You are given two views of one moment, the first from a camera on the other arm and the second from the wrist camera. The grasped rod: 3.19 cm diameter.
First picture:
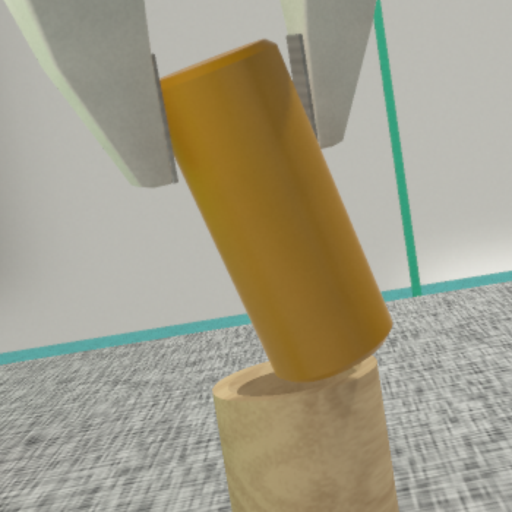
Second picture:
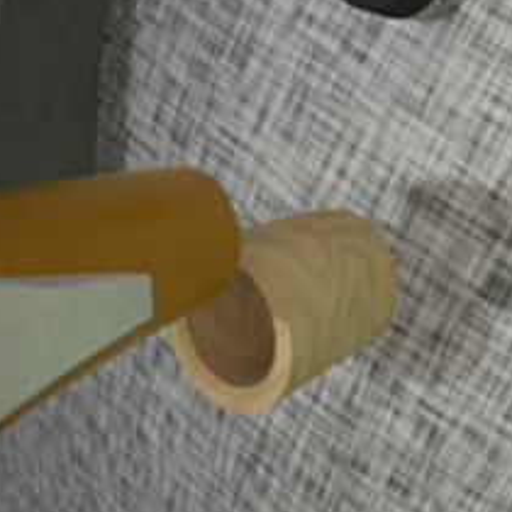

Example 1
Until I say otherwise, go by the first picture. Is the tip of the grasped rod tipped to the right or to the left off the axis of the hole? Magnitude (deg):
14° right

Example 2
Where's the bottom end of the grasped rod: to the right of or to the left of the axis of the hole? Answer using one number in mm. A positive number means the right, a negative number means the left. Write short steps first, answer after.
Tip at (336, 351), hole at (295, 374)
Gap along the axis ≈ 9.2 mm
Pushed straight in, it lands at (342, 386)
Its miss has a component of 43.6 px to the right
Scale that way ≈ 3.84 px/mm
Offset = 43.6 / 3.84 = 11.4 mm
Answer: 11.4

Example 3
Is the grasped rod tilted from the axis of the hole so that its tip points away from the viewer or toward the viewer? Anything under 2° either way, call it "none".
away

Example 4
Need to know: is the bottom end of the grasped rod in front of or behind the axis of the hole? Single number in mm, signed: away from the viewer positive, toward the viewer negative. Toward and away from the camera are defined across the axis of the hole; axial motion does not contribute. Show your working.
The first picture: tip at (336, 351), hole at (295, 374)
The second picture: tip at (186, 235), hole at (222, 327)
Let g be the gap along the axis, d the offset away from the first picture's camera, and s the offset to the right in the first picture
s ≈ 11.4 mm
In the first picture it looks 3.7 mm out along the axis: 0.97 g + 0.24 d - 0.01 s = 3.7
In the second picture it looks -22.6 mm across the axis (down is positive): 0.66 d - 0.75 s = -22.6
Solving: g = 9.2 mm, d = -21.3 mm
Answer: -21.3
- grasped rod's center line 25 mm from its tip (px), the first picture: (298, 264)
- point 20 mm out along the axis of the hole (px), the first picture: (284, 303)
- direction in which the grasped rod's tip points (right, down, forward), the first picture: [0.34, 0.90, 0.27]
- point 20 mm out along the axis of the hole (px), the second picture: (167, 351)
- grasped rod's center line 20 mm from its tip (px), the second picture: (141, 250)
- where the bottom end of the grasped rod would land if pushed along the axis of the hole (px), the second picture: (211, 229)
